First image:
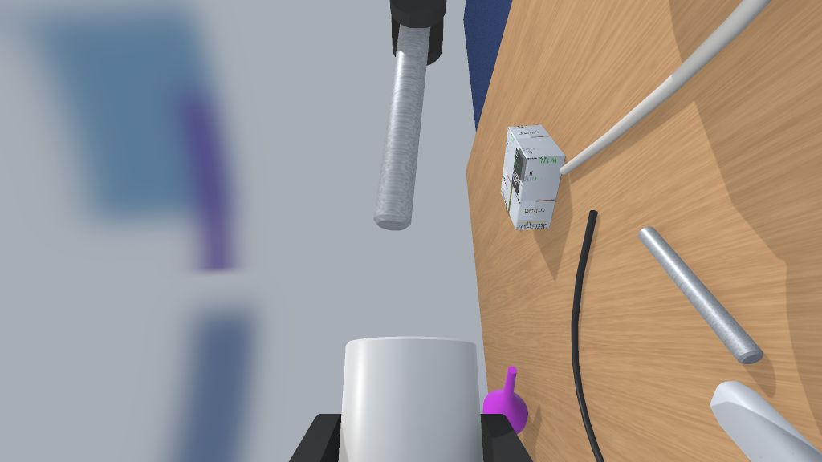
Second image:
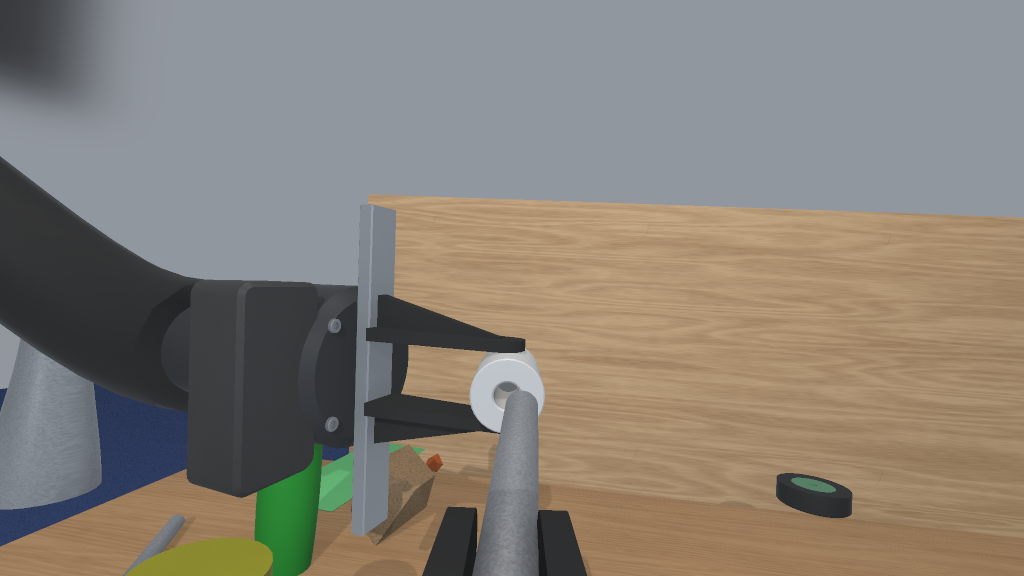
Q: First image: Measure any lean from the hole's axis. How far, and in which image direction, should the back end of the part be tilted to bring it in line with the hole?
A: 5.2° to the left

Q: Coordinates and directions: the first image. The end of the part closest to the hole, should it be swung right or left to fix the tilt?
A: It should be swung right.

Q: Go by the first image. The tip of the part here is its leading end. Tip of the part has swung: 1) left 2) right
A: 1

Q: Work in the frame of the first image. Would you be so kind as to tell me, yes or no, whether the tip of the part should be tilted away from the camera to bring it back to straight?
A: No

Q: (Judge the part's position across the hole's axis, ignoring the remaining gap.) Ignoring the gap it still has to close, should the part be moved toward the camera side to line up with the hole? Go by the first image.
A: Yes

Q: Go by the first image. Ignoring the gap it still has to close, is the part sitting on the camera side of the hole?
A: No

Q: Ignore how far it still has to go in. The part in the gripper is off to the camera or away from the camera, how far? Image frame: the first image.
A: Away from the camera, 4.0 mm.

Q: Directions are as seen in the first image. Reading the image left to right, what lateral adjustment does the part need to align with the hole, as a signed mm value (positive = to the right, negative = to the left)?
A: +3.9 mm

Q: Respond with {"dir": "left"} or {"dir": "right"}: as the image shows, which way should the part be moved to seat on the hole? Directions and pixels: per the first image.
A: {"dir": "right"}
